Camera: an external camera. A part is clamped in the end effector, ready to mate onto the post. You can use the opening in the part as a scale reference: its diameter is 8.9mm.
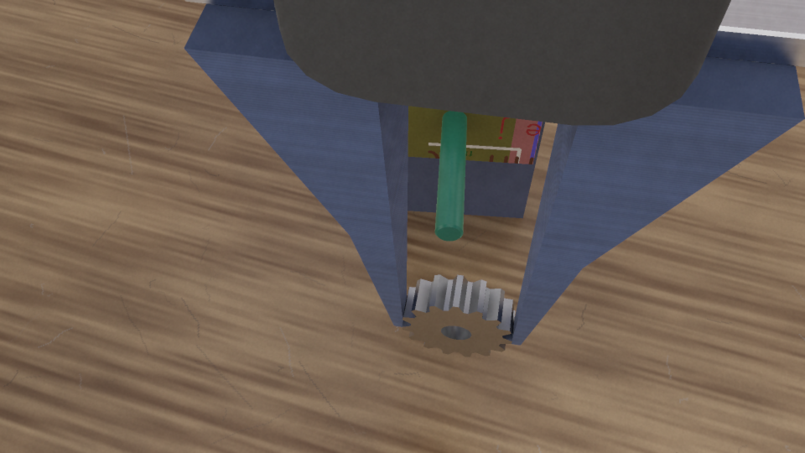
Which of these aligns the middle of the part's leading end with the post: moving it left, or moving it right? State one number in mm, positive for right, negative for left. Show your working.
Leading end at [460, 302], post at [448, 234]
Gap along the axis ≈ 18.0 mm
Pushed straight on, it lands at [462, 252]
Its miss has a component of 14.4 px right
Scale that way ≈ 3.27 px/mm
Offset = 14.4 / 3.27 = 4.4 mm
Answer: -4.4
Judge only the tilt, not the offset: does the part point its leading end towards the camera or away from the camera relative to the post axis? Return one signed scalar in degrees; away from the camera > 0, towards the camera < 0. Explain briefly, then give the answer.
Leading end at [460, 302]
10 mm back along its center line: [456, 333]
If it were straight, that would be at [459, 332]
The difference has a component of 0.9 px away from the camera
At about 1.66 px/mm, that's 0.9 / 1.66 = 0.5 mm
Its tail end leans asin(0.5 / 10) = 3° that way, so its leading end points towards the camera
Answer: -3
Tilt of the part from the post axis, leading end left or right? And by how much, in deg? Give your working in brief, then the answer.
Leading end at [460, 302]
10 mm back along its center line: [456, 333]
If it were straight, that would be at [459, 332]
The difference has a component of 3.5 px left
At about 3.47 px/mm, that's 3.5 / 3.47 = 1.0 mm
Its tail end leans asin(1.0 / 10) = 6° that way, so its leading end points right
Answer: 6° right
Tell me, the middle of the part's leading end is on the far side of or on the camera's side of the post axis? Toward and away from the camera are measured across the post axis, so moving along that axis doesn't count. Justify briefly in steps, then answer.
Leading end at [460, 302], post at [448, 234]
Gap along the axis ≈ 18.0 mm
Pushed straight on, it lands at [462, 252]
Its miss has a component of 18.1 px away from the camera
Scale that way ≈ 1.89 px/mm
Offset = 18.1 / 1.89 = 9.6 mm
Answer: far side
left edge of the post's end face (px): [436, 233]
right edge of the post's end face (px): [460, 234]
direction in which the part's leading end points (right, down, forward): [0.18, -0.82, 0.54]
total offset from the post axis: 10.5 mm
